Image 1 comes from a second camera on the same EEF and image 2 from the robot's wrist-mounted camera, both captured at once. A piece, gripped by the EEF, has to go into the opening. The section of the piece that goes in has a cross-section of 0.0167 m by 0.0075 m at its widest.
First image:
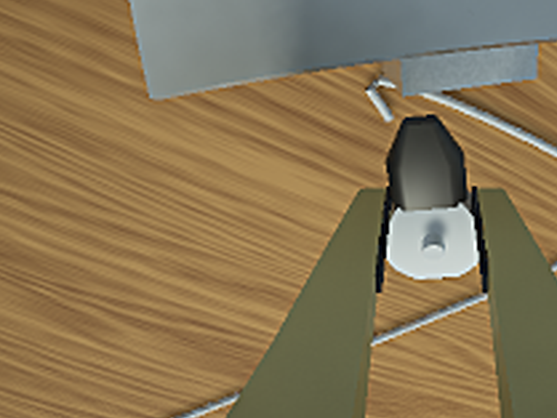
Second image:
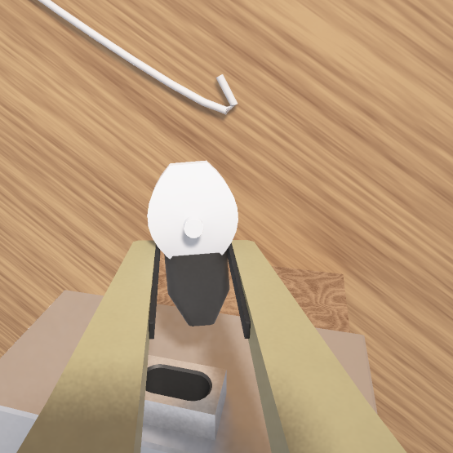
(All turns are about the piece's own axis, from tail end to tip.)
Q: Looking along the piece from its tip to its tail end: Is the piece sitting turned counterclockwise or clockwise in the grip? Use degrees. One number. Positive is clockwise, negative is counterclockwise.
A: -1
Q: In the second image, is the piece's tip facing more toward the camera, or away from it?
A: Away
